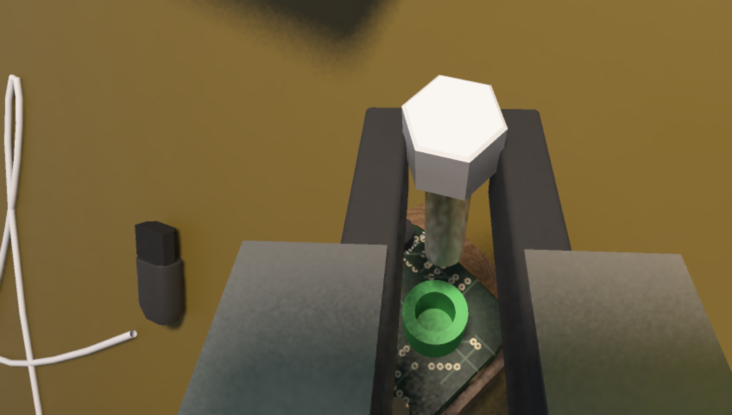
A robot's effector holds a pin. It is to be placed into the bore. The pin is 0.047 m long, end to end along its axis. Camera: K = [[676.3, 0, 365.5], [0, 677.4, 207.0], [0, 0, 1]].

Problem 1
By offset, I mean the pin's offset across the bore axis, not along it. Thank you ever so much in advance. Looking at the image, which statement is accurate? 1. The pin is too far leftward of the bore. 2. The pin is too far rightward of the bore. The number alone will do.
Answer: 2

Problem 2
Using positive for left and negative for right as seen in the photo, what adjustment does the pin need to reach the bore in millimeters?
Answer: +2 mm
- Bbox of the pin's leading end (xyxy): [424, 231, 463, 266]
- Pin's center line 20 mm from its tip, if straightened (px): [447, 210]
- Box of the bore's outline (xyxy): [414, 292, 455, 331]

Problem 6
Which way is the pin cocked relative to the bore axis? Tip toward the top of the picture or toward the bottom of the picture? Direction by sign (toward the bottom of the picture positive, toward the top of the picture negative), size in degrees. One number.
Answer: 4
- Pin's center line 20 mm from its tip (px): [447, 203]

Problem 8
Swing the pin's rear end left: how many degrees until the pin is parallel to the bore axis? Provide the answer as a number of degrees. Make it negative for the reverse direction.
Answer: 0

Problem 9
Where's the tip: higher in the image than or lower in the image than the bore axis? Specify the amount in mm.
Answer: 7 mm higher

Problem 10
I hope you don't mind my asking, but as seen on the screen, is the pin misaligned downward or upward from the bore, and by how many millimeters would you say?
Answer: Upward, 7 mm
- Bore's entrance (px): [435, 311]

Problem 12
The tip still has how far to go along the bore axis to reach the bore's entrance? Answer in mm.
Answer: Can't tell exactly from nearly end-on: roughly 10 to 27 mm. A look from the side would help.
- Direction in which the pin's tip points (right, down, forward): [0.07, 0.44, 0.89]
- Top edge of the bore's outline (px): [434, 291]
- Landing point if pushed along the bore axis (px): [441, 280]
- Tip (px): [444, 248]
